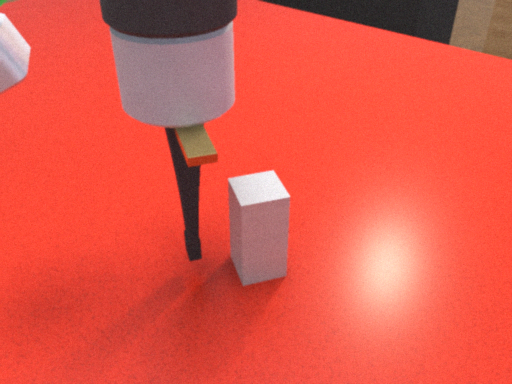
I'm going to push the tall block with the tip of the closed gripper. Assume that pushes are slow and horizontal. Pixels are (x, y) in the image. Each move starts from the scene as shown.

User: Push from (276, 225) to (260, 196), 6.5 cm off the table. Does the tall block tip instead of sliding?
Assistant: Yes

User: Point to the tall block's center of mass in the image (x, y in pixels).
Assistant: (258, 228)

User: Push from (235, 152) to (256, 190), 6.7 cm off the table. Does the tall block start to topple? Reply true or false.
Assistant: true
